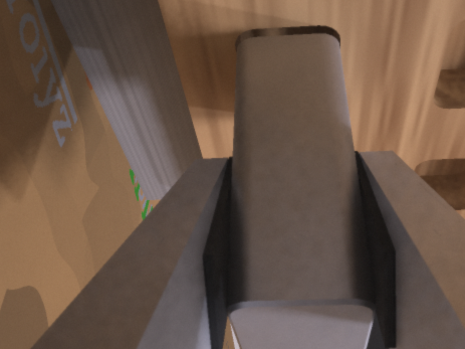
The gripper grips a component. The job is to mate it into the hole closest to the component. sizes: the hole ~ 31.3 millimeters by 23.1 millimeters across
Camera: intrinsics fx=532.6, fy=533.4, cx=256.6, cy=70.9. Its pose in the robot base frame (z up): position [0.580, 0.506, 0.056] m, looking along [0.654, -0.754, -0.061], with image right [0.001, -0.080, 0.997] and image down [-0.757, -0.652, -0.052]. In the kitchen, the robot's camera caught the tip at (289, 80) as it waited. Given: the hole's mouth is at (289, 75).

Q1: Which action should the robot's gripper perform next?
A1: It's lined up and straight, so guide it straight in.
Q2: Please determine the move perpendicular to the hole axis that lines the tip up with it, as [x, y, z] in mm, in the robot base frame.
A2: [0.0, -0.2, 0.0]
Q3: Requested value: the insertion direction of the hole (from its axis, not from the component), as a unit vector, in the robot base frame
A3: [1.00, -0.02, 0.00]
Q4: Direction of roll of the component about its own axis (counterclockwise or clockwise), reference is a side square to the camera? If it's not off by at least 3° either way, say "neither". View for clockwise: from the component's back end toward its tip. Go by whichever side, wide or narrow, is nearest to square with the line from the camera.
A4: neither
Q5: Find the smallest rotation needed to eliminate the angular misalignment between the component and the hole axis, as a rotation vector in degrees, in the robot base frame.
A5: [0, 0, 0]
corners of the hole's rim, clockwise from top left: (232, 30), (341, 24), (336, 114), (246, 118)
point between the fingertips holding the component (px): (294, 188)
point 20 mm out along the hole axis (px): (292, 147)
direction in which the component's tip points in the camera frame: [0.00, -0.74, 0.67]
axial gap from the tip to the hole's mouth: 1.6 mm
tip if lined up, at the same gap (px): (289, 81)
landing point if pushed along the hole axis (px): (289, 75)
